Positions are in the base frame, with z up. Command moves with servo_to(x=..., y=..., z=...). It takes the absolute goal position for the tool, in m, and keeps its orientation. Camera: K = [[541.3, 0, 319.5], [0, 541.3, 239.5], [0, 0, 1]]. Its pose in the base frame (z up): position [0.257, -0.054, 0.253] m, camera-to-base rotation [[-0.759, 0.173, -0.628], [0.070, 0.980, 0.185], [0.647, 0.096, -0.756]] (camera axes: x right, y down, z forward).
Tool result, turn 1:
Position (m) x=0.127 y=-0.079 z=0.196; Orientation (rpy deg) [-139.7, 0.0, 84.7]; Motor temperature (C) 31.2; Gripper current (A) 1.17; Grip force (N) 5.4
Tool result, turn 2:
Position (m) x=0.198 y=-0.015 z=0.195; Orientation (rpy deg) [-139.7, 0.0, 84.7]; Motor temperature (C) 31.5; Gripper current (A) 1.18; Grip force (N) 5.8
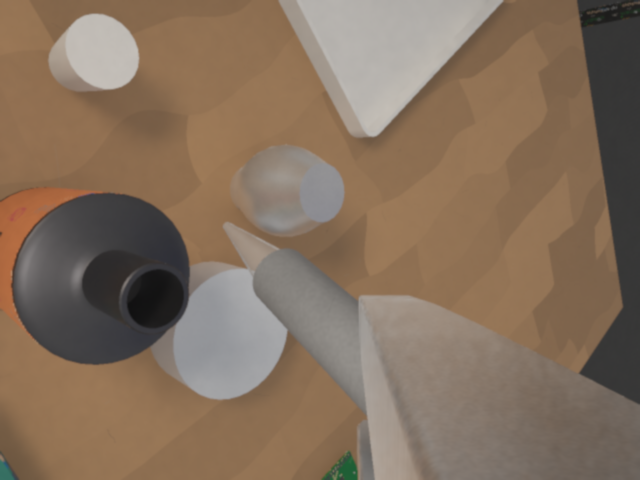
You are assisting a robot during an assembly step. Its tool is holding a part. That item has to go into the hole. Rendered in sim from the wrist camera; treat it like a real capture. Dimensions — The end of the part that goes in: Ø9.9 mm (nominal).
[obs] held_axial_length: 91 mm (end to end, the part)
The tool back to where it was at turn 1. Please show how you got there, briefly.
Now at x=0.198 y=-0.015 z=0.195
Move by x=-0.071 y=-0.064 z=0.001
x: 0.198 - 0.071 = 0.127
y: -0.015 - 0.064 = -0.079
z: 0.195 + 0.001 = 0.196
So: servo_to(x=0.127, y=-0.079, z=0.196)
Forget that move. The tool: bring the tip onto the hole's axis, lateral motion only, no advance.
servo_to(x=0.214, y=0.002, z=0.195)
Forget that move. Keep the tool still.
servo_to(x=0.198, y=-0.015, z=0.195)
